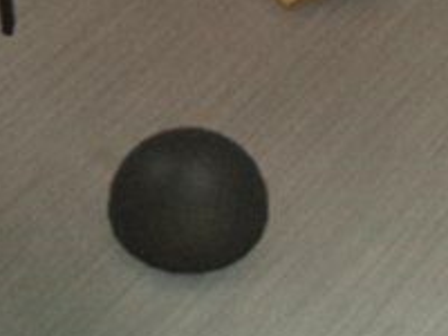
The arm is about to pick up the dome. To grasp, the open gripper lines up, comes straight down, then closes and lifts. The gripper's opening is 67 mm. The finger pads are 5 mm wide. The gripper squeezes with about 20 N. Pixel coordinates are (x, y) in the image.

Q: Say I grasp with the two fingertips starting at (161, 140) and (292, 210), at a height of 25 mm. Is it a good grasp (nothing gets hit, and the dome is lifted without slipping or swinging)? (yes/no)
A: no
